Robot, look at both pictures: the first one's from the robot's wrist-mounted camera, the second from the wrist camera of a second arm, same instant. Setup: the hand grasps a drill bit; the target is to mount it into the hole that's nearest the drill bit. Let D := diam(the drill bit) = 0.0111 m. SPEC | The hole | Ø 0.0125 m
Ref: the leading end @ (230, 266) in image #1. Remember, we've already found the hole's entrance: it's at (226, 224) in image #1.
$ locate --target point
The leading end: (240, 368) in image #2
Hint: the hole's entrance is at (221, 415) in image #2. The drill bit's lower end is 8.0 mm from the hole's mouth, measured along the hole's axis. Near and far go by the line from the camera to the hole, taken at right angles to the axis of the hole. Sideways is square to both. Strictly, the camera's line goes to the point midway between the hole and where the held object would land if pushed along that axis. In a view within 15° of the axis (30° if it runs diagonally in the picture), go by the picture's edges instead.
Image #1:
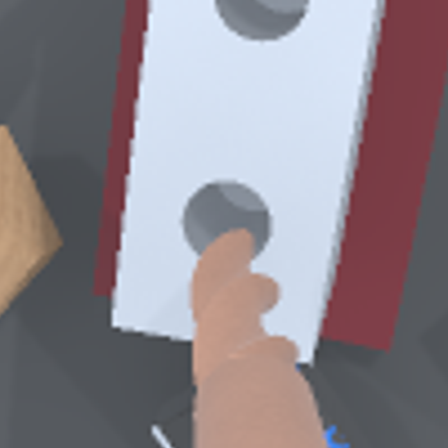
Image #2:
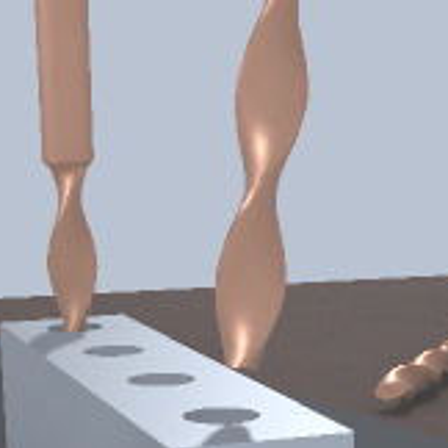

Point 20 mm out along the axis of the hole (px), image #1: (201, 269)
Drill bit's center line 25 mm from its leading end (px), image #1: (237, 310)
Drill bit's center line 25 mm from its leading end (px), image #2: (259, 202)
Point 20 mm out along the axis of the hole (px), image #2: (220, 288)
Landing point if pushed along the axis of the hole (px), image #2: (240, 418)
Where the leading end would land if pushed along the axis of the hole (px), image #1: (239, 248)

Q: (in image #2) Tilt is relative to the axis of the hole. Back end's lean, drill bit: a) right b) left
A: a

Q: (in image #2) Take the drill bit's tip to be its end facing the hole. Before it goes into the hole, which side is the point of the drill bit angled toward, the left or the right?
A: It's angled toward the left.

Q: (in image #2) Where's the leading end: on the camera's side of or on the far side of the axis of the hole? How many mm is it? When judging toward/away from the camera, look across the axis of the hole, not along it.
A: 2.2 mm to the camera's side

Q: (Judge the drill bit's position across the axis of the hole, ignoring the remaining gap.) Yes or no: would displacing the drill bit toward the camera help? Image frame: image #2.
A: No

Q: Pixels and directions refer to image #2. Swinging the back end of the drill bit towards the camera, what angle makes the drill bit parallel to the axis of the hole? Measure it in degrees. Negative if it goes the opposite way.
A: 11.0

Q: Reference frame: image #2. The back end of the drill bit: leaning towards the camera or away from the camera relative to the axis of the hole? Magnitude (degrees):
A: 11.0° away

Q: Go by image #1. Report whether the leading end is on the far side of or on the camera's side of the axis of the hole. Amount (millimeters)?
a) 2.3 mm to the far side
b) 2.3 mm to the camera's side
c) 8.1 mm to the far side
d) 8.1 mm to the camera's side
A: a

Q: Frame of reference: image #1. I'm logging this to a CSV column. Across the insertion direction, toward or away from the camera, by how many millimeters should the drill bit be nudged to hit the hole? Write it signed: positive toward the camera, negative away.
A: 2.3
